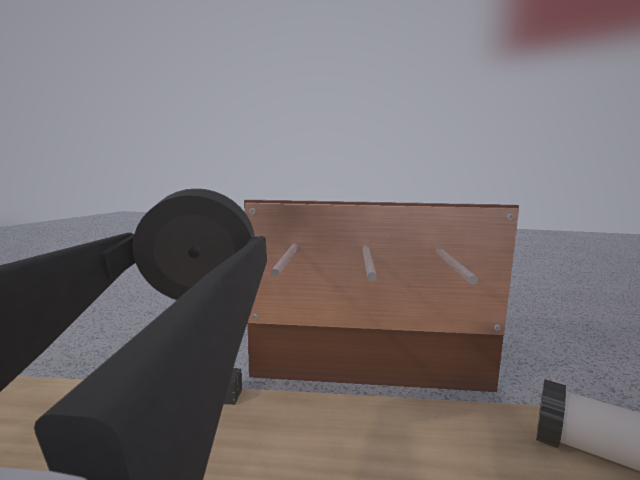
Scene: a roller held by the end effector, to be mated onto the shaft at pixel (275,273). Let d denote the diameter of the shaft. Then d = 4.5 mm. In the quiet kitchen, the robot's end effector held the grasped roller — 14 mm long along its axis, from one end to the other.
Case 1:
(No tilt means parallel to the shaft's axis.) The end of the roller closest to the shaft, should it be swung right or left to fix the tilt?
It should be swung right.
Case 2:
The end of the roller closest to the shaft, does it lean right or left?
It leans left.
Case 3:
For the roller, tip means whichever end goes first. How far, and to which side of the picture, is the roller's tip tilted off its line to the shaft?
13° to the left
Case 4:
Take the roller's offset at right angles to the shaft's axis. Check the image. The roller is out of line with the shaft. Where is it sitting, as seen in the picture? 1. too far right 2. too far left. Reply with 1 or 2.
2
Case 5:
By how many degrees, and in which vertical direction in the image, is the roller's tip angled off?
9° up
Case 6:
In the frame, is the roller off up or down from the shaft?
up
